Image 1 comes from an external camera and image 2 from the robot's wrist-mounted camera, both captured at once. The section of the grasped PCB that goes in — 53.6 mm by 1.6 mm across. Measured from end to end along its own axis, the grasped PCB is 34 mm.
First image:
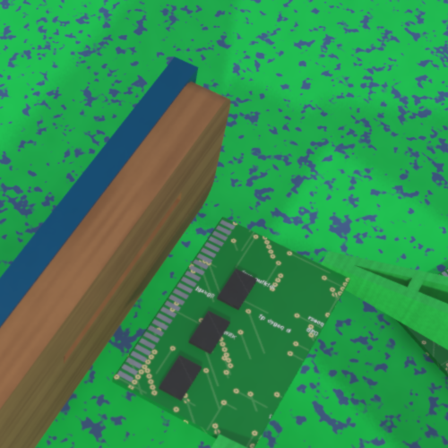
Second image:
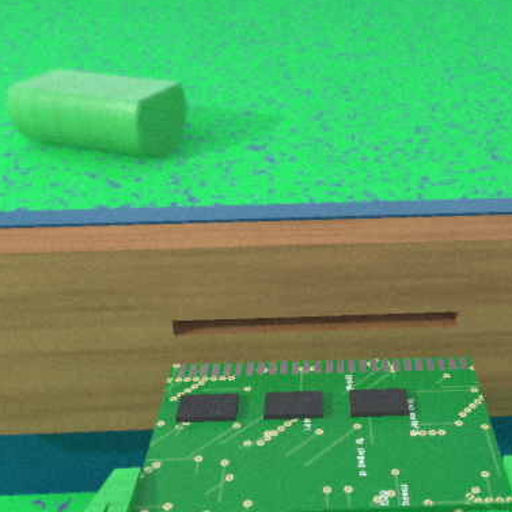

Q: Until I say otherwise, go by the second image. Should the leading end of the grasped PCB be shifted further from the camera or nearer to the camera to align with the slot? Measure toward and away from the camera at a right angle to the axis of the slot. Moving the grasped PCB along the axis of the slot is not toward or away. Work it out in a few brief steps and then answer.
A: The second image: leading end at (322,363), slot at (316,323)
The first image: leading end at (169,295), slot at (125,274)
Let g be the gap along the axis, d the offset away from the second image's camera, and s the offset to the right in the second image
s ≈ 0.9 mm
In the second image it looks 7.0 mm out along the axis: 0.55 g + 0.84 d = 7.0
In the first image it looks 11.6 mm out along the axis: 0.97 g + 0.2 d + 0.13 s = 11.6
Solving: g = 11.7 mm, d = 0.7 mm
Answer: nearer
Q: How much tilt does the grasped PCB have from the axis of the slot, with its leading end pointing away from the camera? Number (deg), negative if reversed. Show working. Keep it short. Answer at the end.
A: If it were straight, the grasped PCB would be seen about 36° from end-on
It's seen about 36° from end-on
Its back end leans 36 - 36 = 0°
Answer: 0
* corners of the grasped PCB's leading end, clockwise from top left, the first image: (221,218), (220,222), (113,379), (113,376)
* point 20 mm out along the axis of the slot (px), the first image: (199,312)
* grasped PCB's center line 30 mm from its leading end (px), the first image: (284,354)
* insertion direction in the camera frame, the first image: [-0.86, -0.46, 0.23]
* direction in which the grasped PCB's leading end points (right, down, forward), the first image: [-0.86, -0.46, 0.23]
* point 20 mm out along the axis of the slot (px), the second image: (317,389)
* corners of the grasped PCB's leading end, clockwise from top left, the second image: (176,363), (466,355), (465,363), (176,371)
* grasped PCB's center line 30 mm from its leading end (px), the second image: (324,489)
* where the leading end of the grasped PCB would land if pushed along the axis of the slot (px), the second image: (321,327)
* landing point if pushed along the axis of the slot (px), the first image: (127,273)
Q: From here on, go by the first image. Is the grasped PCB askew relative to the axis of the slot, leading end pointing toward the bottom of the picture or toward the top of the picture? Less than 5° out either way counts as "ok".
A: ok
